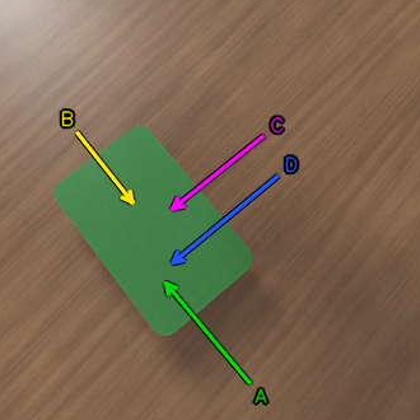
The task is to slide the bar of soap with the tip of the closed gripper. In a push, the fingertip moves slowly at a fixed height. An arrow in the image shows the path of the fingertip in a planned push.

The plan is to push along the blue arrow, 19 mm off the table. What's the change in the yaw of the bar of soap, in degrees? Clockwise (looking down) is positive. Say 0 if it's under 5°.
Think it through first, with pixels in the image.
The push goes from (277, 176) to (173, 262).
In the image, it goes mostly left.
The center of mass is at (152, 227).
The push's line passes below the center of mass.
Pushing left, below the center of mass, turns it clockwise.
Answer: 34
